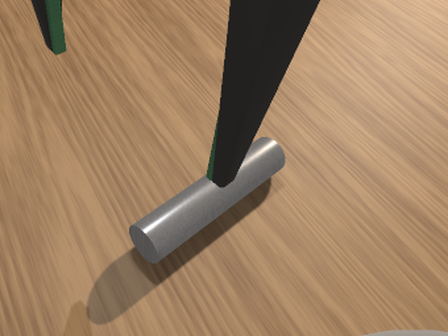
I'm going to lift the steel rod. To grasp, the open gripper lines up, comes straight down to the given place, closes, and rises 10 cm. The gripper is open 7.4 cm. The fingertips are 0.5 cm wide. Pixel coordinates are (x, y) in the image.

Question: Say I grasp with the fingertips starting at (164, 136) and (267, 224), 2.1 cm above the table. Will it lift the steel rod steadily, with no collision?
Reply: No
